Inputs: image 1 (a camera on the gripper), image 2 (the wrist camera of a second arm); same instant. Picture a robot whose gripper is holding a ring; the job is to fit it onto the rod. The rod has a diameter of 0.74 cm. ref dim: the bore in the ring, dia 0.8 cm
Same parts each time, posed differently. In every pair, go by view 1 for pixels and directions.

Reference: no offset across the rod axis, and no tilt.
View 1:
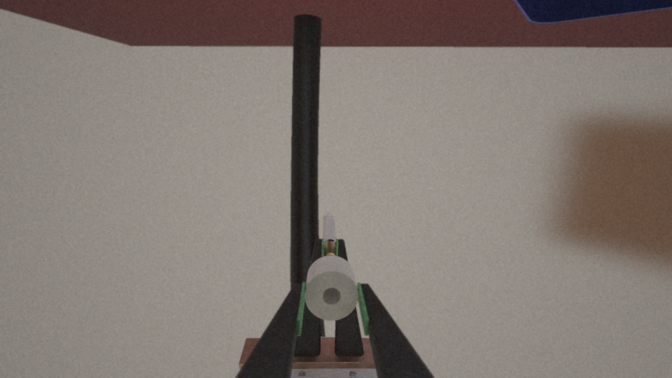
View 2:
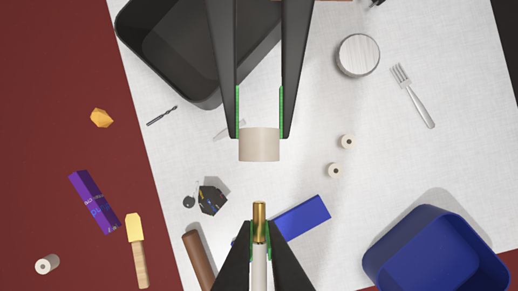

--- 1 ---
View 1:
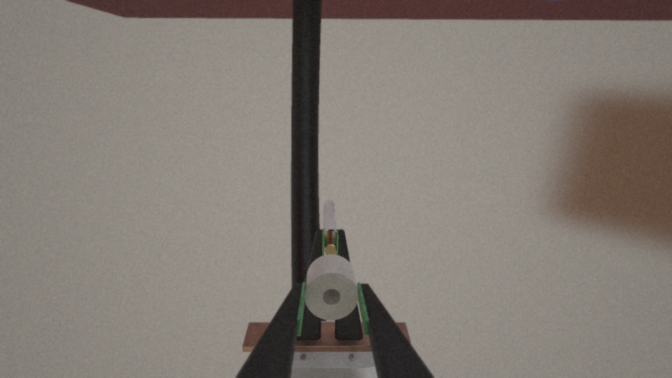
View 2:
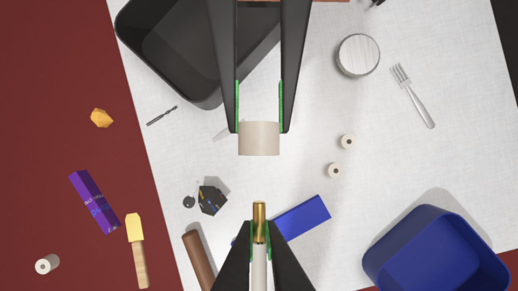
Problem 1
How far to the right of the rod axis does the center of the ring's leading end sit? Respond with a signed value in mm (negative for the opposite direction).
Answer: -0.3
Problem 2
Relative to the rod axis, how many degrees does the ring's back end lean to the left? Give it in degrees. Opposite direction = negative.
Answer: 0
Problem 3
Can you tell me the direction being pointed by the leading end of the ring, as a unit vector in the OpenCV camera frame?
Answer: [-0.03, -0.25, 0.97]
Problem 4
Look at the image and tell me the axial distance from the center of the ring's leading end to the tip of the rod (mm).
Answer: 26.4
